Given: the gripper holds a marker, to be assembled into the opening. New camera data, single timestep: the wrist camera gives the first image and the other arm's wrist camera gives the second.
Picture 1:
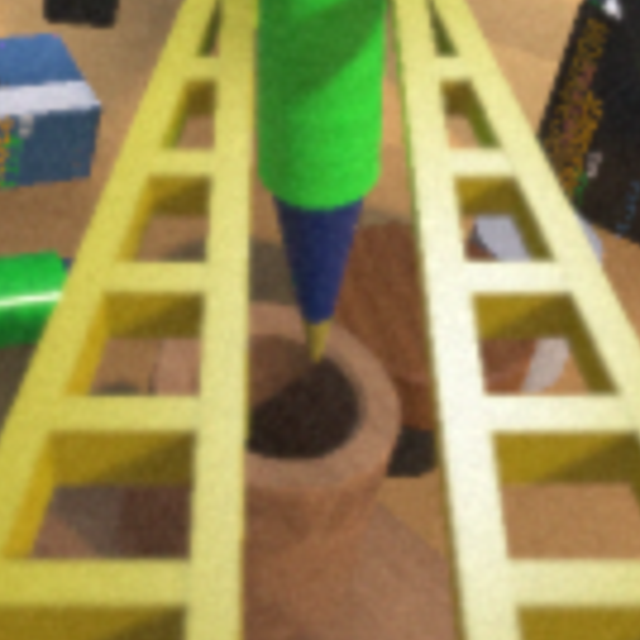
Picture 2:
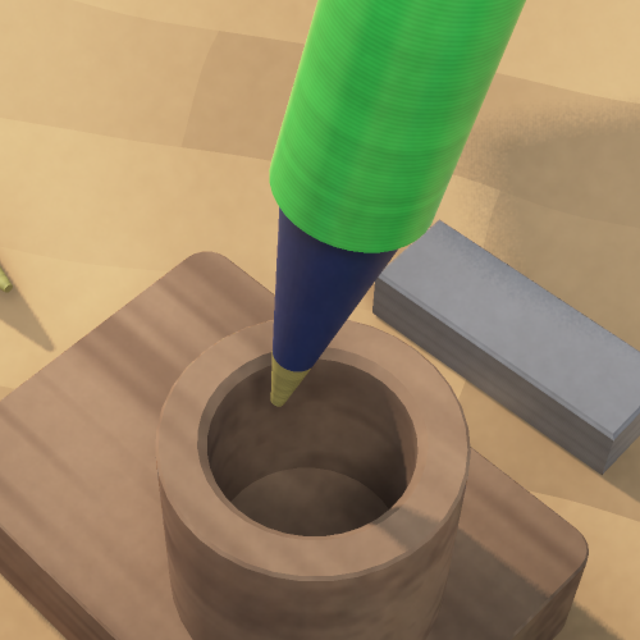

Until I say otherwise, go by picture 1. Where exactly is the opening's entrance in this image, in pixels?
(277, 389)
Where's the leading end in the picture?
(315, 356)
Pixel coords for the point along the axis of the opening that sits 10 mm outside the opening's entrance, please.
(292, 335)
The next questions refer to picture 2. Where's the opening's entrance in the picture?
(312, 439)
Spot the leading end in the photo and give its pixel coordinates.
(277, 400)
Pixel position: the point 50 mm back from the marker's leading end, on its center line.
(402, 49)
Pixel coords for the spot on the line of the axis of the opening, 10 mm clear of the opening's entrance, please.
(314, 388)
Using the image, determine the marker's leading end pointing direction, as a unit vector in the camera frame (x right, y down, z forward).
[-0.17, 0.60, 0.78]
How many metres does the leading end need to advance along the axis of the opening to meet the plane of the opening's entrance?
0.0072 m
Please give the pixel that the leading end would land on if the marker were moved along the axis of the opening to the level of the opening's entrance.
(277, 436)
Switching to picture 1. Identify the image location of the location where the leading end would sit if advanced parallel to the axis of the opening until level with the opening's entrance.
(304, 394)
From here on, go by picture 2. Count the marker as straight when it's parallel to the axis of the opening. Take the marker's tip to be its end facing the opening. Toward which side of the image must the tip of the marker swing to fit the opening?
Right
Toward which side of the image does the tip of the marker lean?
Left
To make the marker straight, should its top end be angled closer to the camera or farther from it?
It should be angled closer to the camera.
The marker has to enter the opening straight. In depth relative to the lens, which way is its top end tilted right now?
Away from the lens
